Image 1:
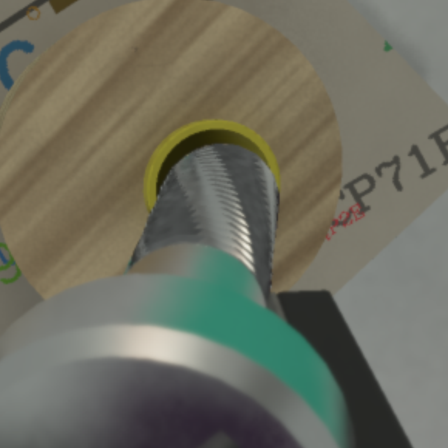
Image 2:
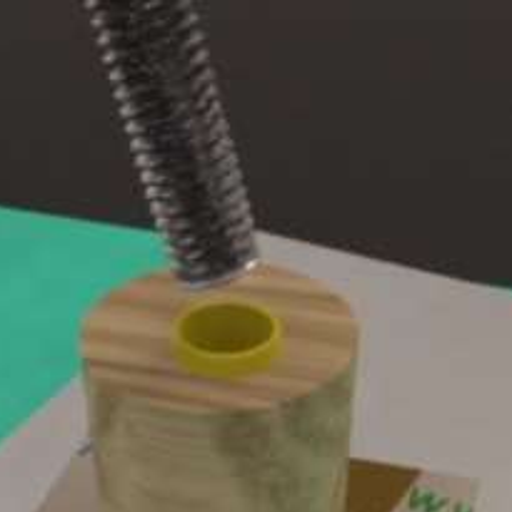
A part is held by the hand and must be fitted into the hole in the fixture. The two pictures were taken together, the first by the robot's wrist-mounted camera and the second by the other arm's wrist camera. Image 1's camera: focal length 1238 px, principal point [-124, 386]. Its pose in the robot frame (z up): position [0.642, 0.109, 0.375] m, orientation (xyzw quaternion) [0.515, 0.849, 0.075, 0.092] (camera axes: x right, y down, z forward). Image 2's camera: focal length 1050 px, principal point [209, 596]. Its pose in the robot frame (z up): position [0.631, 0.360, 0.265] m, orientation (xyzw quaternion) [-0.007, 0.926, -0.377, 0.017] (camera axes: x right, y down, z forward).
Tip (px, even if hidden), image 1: [219, 198]
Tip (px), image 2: [218, 270]
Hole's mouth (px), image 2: [226, 327]
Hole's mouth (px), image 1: [213, 187]
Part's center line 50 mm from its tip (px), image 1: [196, 285]
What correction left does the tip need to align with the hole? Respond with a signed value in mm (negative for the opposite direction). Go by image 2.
-2
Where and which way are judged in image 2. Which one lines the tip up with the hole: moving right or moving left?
Right
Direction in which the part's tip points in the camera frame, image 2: [0.28, 0.76, 0.59]
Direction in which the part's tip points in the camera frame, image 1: [0.31, -0.37, 0.88]
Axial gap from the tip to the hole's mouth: 14 mm
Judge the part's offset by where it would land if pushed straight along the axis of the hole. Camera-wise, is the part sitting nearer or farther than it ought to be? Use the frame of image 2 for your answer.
farther
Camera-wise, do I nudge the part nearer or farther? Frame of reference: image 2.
nearer
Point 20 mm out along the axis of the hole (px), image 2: [225, 243]
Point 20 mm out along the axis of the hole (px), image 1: [235, 194]
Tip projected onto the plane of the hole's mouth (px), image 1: [205, 193]
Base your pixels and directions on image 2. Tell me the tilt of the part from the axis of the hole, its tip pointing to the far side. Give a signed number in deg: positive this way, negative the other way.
-8
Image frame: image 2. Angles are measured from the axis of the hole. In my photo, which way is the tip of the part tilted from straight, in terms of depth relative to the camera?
Toward the camera
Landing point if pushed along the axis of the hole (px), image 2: [219, 326]
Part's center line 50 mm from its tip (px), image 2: [144, 16]
